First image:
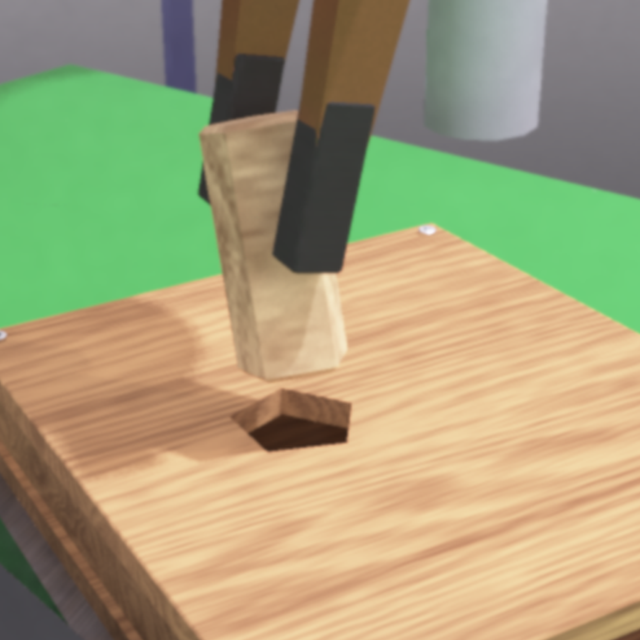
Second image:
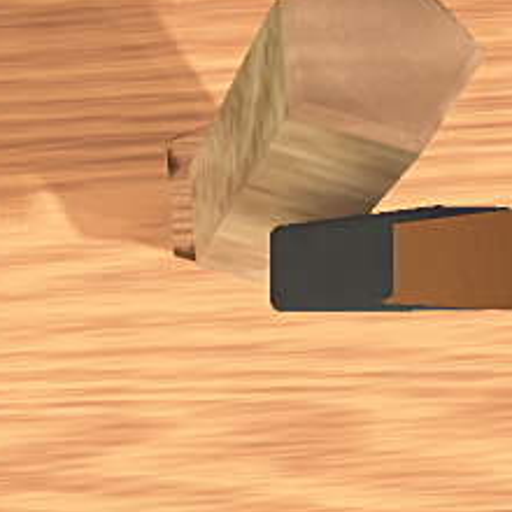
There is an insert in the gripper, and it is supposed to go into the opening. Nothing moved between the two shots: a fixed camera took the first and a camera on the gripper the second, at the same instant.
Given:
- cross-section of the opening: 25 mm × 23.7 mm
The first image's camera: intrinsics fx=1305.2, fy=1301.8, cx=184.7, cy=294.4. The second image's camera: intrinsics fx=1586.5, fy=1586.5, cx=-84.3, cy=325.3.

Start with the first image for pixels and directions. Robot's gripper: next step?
Swing the insert's back end 8.1° to the right and 14.5° toward the viewer, pivoting on its tip. Roll it 3.9° anticlockwise, as seen from its back end. Shift the insert 0.005 m away from the viewer. Then guide it straight in.

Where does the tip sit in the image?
[295, 368]

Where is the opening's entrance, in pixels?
[295, 419]

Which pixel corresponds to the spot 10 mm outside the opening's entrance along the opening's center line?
[294, 375]

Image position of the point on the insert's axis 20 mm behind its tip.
[279, 265]

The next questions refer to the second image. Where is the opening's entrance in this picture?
[248, 193]

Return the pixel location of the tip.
[262, 218]

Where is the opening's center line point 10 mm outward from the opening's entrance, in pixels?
[268, 187]

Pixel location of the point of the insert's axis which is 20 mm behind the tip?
[304, 157]

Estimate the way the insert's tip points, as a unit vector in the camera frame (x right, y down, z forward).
[-0.03, 0.28, 0.96]

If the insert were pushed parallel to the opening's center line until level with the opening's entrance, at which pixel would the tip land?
[234, 225]

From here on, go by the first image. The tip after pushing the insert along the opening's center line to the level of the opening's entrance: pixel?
[296, 432]

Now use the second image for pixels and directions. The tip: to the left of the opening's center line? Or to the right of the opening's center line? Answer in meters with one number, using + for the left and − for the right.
0.002
